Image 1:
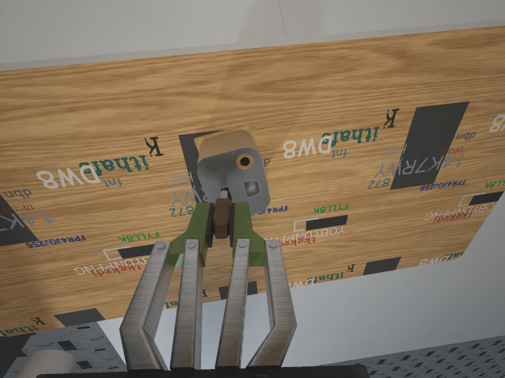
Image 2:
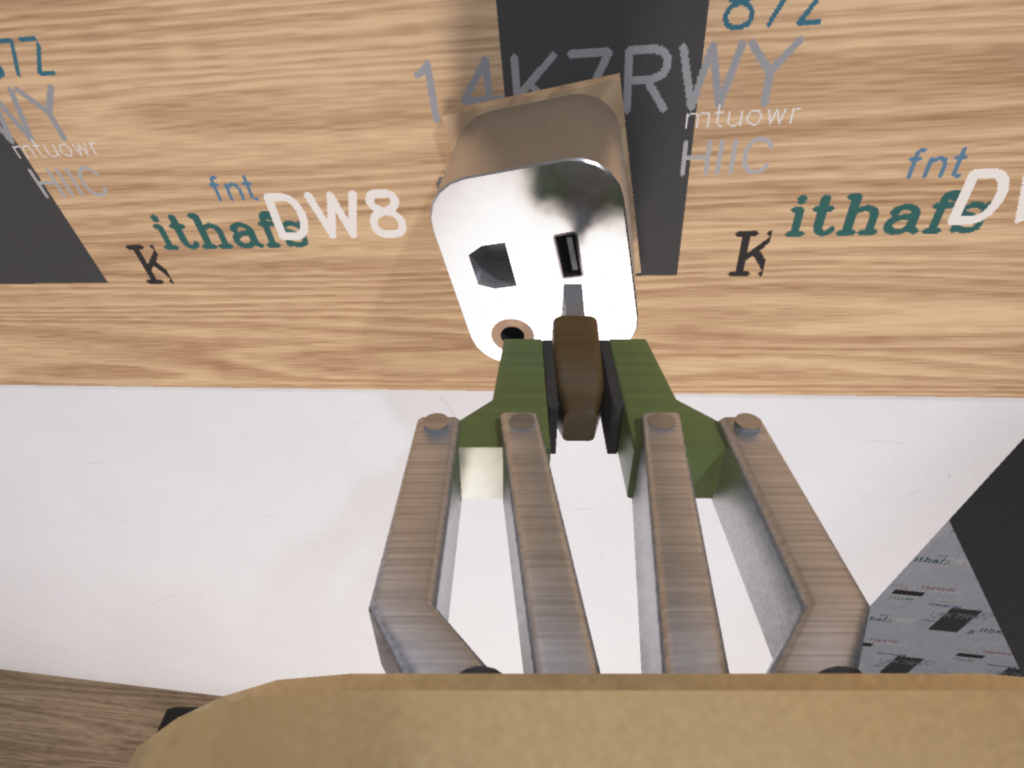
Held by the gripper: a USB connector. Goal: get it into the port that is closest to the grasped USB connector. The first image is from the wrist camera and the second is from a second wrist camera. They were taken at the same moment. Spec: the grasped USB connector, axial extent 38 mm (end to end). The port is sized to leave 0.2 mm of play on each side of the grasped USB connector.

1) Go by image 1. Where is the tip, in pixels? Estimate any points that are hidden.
(224, 198)
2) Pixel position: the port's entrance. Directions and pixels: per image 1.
(226, 195)
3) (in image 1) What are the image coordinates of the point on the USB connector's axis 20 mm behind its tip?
(223, 213)
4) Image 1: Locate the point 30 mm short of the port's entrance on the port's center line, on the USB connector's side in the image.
(228, 220)
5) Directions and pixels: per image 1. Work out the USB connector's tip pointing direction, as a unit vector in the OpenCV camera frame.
[-0.05, -0.45, 0.89]
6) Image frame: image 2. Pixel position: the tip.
(571, 302)
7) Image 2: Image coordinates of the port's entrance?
(568, 256)
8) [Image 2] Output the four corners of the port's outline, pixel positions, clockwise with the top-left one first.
(554, 236), (574, 233), (582, 275), (563, 277)
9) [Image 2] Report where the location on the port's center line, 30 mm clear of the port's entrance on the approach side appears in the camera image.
(563, 331)
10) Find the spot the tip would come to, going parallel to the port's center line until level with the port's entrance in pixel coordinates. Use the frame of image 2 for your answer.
(572, 274)
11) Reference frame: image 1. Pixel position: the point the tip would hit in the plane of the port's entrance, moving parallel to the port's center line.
(224, 189)
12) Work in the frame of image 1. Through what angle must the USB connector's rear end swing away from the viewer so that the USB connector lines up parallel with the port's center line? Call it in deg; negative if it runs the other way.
5
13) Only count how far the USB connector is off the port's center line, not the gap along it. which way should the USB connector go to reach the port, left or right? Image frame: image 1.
right
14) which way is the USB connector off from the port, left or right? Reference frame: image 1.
left
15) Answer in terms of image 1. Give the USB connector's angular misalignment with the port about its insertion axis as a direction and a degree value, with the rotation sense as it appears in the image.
clockwise 13 deg
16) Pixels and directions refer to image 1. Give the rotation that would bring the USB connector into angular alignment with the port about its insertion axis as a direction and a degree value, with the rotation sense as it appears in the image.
anticlockwise 13 deg
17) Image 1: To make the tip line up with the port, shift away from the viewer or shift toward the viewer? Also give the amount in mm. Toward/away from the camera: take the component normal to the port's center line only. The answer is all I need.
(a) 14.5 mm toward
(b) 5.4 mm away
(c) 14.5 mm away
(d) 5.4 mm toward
b
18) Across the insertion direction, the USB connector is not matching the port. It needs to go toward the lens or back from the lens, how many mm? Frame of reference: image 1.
Back from the lens, 5.4 mm.
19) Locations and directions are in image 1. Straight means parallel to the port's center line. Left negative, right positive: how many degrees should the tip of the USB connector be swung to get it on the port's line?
-5°
